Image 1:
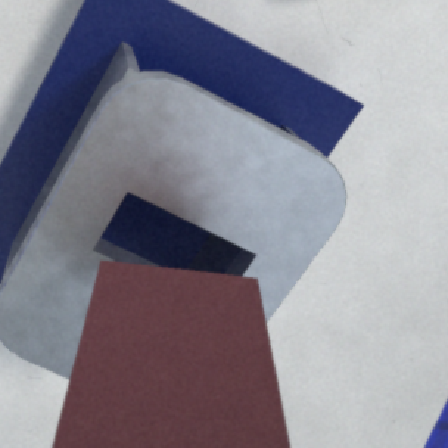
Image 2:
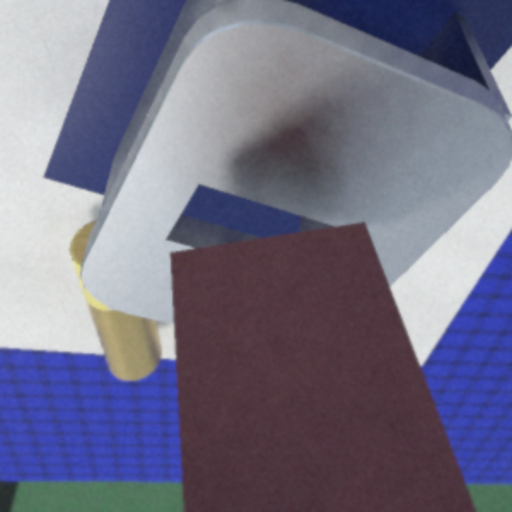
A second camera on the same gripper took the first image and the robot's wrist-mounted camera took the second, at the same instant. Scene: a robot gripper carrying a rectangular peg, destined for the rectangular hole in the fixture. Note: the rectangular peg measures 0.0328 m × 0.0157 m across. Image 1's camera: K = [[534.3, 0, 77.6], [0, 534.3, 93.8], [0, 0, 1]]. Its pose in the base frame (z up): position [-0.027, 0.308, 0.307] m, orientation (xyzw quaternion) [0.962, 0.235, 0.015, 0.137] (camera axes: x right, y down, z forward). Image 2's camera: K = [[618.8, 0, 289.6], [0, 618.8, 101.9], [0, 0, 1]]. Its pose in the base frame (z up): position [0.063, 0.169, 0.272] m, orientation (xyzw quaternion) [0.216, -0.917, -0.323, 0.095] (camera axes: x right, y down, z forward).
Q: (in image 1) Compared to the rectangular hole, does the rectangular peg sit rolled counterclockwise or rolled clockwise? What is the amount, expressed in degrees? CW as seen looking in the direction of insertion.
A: 27° counterclockwise
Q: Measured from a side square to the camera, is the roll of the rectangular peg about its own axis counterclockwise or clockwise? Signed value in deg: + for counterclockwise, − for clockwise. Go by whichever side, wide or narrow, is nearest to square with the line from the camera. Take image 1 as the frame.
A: -1
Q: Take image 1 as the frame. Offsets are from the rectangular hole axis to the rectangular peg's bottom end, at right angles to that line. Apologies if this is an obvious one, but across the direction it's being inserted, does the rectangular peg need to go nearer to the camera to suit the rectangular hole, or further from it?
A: nearer
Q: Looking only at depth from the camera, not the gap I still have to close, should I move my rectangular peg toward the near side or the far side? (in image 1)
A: Toward the near side.
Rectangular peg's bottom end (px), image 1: (175, 299)
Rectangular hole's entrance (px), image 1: (174, 252)
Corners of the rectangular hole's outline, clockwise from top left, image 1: (127, 191), (257, 254), (218, 310), (92, 250)
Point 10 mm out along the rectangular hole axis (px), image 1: (181, 278)
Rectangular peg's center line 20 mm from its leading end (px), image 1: (172, 372)
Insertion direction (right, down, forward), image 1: [0.03, -0.27, 0.96]
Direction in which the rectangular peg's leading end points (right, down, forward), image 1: [0.19, -0.30, 0.94]
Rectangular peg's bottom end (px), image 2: (270, 266)
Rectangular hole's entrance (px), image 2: (265, 237)
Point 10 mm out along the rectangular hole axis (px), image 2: (265, 282)
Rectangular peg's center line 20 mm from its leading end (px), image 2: (293, 374)
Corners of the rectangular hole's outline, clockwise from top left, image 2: (198, 183), (364, 235), (321, 283), (165, 239)
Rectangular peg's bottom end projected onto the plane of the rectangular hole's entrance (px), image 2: (270, 220)
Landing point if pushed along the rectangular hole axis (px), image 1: (169, 271)
